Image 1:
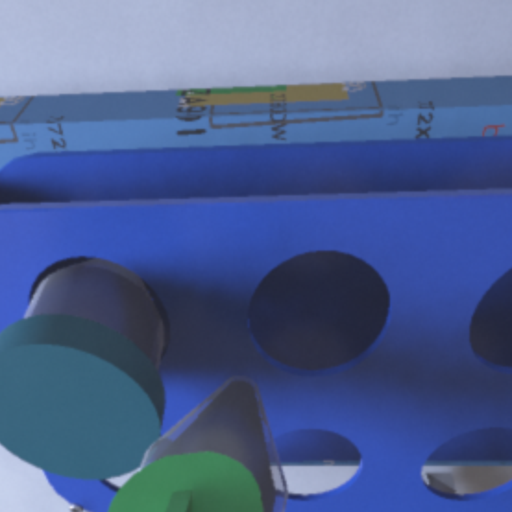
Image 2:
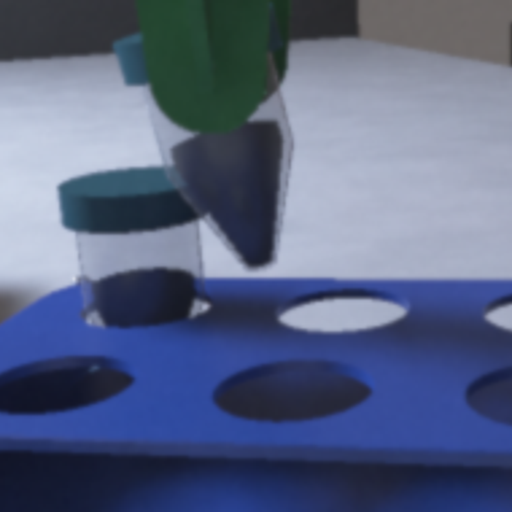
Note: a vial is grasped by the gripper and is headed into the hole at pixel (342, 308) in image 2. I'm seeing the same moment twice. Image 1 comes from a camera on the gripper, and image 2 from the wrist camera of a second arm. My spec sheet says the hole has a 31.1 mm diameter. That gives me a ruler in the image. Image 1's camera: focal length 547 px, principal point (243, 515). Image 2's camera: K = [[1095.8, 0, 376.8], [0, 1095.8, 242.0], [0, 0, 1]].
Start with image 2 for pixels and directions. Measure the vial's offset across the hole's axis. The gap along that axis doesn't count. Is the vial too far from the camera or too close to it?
Too close to the camera, by 4 mm.
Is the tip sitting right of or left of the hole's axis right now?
Left
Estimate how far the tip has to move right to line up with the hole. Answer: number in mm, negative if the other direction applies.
+18
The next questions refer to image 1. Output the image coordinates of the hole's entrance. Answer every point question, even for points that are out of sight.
(318, 320)
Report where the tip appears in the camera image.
(242, 387)
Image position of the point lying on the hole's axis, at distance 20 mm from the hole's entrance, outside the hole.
(323, 379)
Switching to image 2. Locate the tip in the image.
(261, 266)
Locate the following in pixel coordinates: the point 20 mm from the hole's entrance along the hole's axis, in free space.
(338, 225)
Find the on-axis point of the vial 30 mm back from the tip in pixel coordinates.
(225, 139)
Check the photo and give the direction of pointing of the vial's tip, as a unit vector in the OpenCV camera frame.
[0.23, 0.93, 0.30]
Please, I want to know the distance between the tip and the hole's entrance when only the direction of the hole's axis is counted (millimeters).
13 mm
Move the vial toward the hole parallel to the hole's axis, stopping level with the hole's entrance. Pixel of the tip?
(265, 319)
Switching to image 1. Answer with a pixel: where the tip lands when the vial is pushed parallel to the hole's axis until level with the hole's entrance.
(244, 352)
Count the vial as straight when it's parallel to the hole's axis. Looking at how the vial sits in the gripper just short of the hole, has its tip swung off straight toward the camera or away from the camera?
Its tip has swung 4.4° toward the camera.
